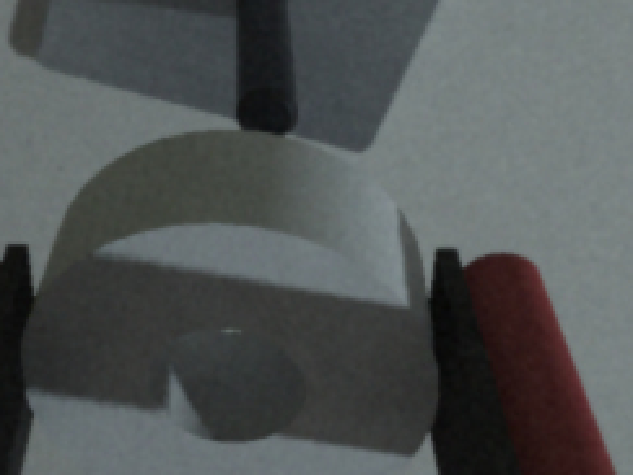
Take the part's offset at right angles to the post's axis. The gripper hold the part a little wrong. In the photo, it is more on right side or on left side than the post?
Left side
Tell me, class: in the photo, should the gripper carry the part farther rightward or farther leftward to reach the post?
It should carry it farther rightward.
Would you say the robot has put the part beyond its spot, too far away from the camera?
Yes
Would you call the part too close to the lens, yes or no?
No
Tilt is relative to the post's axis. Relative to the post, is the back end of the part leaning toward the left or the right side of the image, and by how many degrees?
Toward the left side, 4 degrees
